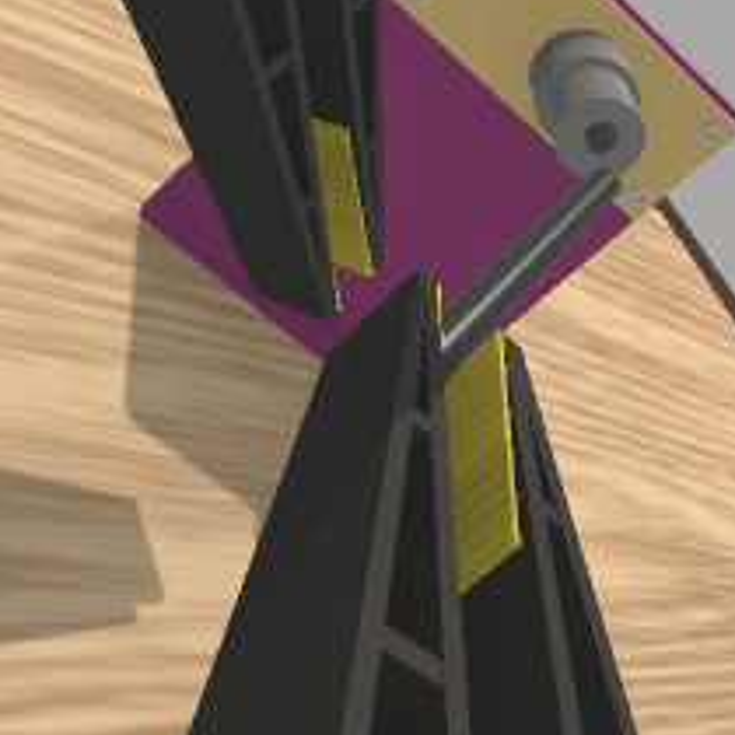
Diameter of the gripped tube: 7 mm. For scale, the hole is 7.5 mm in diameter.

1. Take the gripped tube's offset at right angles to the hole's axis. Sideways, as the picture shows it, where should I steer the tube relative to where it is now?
Further right
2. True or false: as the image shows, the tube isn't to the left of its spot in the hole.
False
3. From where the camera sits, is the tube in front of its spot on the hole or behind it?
behind
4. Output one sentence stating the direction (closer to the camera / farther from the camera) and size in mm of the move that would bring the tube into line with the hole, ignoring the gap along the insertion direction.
Move it 4.4 mm closer to the camera.
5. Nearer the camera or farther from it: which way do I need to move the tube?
Nearer the camera.
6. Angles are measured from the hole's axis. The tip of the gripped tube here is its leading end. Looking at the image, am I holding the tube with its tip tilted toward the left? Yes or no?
No
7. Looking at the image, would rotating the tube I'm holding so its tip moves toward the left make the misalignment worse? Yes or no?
No
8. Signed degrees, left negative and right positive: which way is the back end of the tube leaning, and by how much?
-15.4°
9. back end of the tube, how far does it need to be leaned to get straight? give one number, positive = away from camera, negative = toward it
+22.5°
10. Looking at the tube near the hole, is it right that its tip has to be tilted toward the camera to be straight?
Yes
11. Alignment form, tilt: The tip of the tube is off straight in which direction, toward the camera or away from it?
The tip is off straight by 22.5° away from the camera.
